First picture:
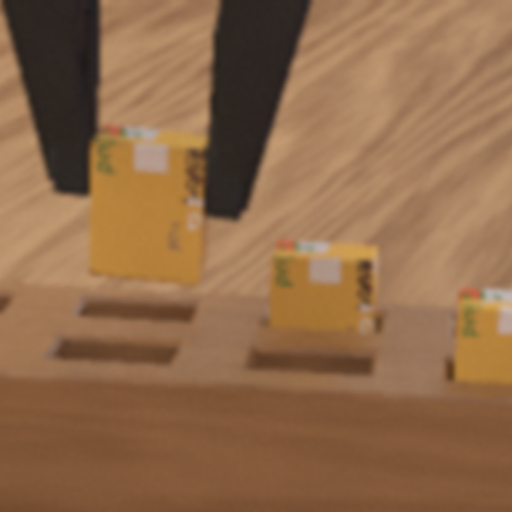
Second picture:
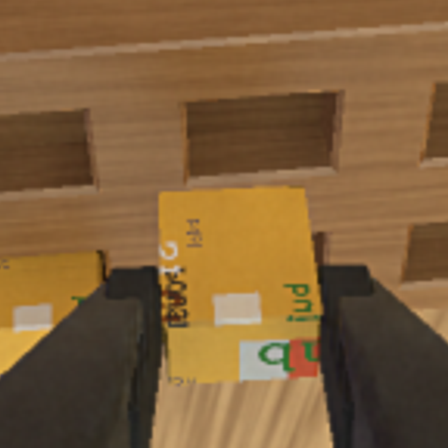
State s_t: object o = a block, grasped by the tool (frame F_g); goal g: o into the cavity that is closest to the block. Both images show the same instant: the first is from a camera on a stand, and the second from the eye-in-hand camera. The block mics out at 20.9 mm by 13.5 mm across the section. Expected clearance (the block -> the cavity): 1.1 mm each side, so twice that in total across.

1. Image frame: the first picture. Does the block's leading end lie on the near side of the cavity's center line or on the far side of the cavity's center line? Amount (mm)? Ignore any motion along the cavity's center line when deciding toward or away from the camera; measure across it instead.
Far side, 0.7 mm
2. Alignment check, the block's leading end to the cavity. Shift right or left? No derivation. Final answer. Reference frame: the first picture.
Left
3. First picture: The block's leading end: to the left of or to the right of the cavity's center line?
Right
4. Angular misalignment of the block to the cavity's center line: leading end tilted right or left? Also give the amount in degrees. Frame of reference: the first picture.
Left, 2.6°
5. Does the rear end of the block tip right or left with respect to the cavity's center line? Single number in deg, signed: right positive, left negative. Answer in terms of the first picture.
2.6
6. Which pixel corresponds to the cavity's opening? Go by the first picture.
(114, 349)
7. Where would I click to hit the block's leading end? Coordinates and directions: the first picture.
(147, 271)
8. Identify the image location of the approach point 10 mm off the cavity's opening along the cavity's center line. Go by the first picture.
(113, 298)
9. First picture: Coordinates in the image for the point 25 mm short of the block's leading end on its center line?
(152, 140)
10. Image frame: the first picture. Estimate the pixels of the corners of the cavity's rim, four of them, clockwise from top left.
(62, 335), (178, 341), (168, 363), (48, 357)
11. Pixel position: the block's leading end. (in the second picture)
(231, 219)
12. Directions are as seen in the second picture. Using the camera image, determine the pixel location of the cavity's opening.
(261, 139)
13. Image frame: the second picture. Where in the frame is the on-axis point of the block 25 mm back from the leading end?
(242, 349)
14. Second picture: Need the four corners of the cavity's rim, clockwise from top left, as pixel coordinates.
(186, 106), (338, 94), (331, 170), (189, 181)
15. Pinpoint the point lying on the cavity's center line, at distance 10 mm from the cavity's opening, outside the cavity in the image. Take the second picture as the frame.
(270, 183)
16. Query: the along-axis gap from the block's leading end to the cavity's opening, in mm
15.2 mm
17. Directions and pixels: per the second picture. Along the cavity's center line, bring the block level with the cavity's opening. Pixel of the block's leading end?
(221, 150)
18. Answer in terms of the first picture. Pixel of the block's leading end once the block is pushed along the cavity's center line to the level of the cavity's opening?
(148, 349)
